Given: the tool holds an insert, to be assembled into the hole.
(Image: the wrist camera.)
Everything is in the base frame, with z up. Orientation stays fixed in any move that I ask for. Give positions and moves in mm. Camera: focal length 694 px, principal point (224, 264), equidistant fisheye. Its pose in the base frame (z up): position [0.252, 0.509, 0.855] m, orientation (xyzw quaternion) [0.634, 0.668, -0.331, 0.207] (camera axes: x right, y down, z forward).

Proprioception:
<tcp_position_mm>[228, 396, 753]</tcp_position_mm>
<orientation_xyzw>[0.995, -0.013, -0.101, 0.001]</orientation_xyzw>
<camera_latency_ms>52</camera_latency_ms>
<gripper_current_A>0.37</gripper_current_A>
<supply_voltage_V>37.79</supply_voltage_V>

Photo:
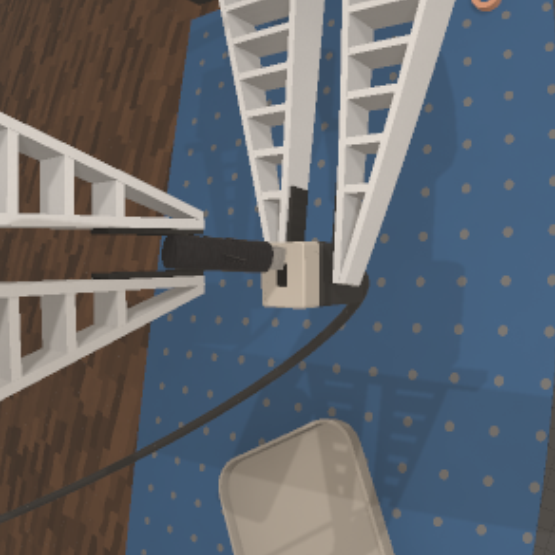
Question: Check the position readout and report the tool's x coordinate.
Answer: 228
